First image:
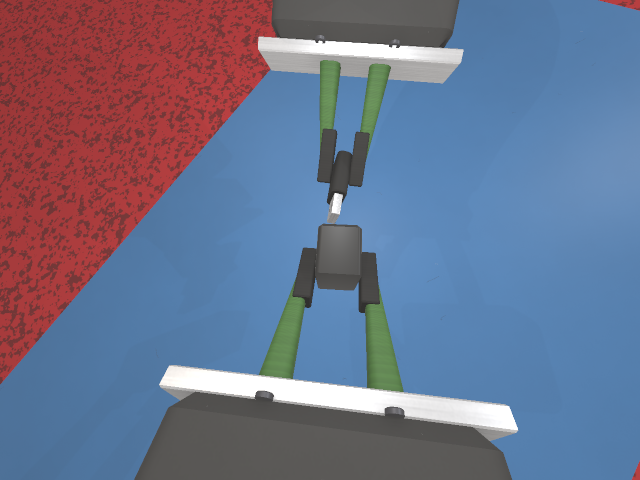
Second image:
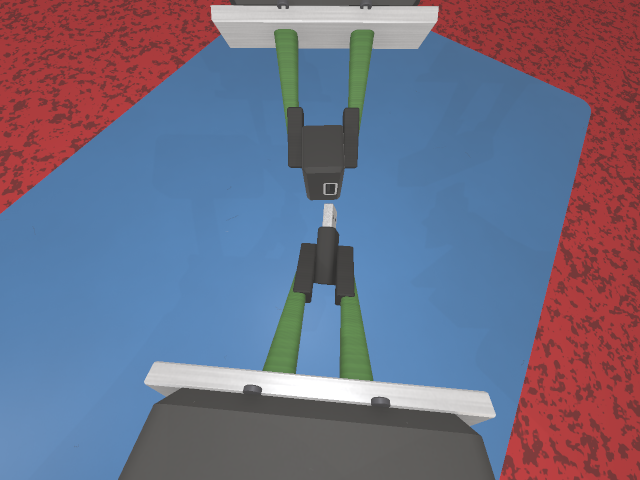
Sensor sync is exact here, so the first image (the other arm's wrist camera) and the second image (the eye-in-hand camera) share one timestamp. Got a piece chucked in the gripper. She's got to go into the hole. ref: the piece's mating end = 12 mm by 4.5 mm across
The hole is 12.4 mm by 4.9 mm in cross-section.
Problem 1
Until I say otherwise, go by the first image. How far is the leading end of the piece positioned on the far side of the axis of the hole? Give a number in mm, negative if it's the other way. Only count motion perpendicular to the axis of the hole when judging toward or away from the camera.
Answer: -1.5

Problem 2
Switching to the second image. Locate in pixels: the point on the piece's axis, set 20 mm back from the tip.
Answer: (328, 246)

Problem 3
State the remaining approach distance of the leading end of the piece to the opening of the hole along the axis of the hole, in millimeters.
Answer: 10.7 mm

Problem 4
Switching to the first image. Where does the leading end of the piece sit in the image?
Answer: (332, 218)

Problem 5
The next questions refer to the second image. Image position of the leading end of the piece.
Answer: (330, 207)

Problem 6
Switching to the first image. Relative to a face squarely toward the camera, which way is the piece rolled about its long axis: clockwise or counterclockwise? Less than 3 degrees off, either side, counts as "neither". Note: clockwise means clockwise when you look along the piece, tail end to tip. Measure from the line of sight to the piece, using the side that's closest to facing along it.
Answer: counterclockwise

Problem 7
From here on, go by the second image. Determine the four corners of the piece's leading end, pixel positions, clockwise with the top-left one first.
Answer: (324, 203), (333, 203), (337, 211), (328, 211)

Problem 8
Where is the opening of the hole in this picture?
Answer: (330, 189)

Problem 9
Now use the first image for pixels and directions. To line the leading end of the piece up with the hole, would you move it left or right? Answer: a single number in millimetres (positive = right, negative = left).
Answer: 0.0

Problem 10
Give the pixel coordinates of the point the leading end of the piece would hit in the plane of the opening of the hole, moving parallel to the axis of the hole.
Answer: (331, 237)

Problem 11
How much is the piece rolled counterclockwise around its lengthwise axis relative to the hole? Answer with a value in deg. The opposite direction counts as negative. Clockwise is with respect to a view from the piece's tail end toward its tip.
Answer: 12

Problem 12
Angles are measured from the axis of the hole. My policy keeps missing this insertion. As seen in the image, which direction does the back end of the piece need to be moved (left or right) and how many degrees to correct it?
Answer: Left, 6 degrees

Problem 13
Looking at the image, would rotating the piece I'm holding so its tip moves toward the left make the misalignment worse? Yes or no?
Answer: Yes

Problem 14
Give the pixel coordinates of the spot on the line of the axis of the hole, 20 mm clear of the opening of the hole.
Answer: (333, 204)

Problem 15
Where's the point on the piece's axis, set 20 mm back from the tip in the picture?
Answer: (338, 186)

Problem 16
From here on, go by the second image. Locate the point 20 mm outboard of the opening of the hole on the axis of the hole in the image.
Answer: (331, 226)

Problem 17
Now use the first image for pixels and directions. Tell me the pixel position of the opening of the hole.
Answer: (331, 238)

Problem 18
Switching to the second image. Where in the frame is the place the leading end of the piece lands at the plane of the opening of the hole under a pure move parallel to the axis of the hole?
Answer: (330, 187)

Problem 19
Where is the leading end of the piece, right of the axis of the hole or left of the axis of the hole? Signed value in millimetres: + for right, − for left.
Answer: 0.0
